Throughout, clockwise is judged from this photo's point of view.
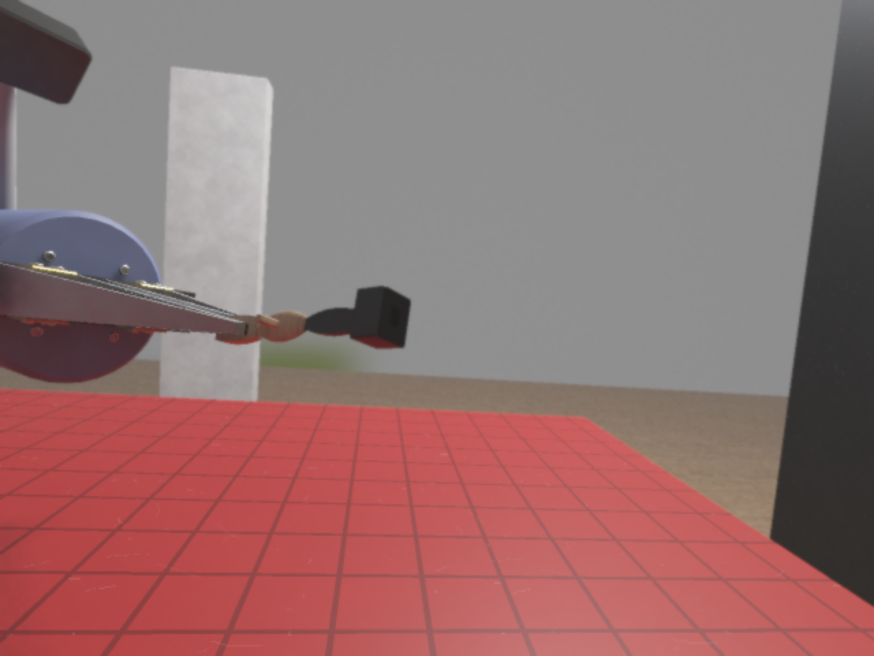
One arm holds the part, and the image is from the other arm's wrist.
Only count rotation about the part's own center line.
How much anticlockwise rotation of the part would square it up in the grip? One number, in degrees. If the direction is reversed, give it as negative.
11.7
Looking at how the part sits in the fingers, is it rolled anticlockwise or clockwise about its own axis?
Clockwise
